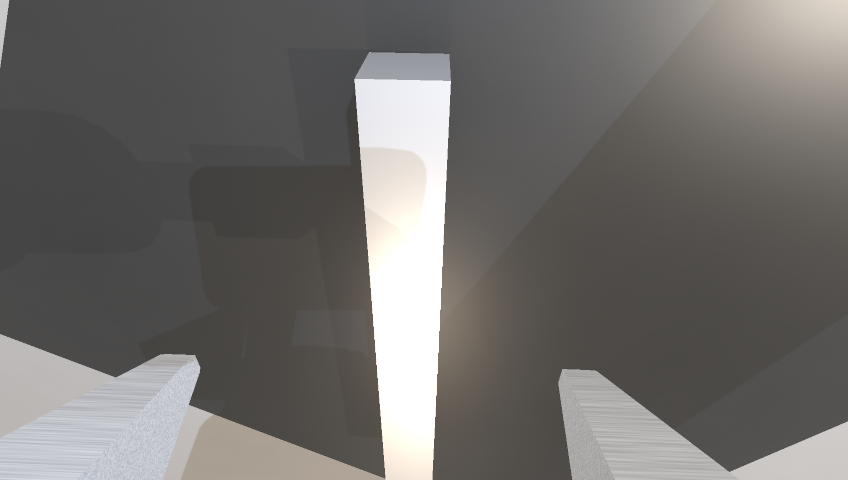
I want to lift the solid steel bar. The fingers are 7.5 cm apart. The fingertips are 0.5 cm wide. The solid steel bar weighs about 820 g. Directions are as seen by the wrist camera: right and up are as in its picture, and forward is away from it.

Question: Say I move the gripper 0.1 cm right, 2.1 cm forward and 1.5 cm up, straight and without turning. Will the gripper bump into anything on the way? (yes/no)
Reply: no

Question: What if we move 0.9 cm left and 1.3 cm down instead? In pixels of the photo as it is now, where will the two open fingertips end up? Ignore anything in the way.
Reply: [155, 424] and [517, 439]

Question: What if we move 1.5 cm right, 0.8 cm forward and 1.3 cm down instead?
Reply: [280, 410] and [614, 423]
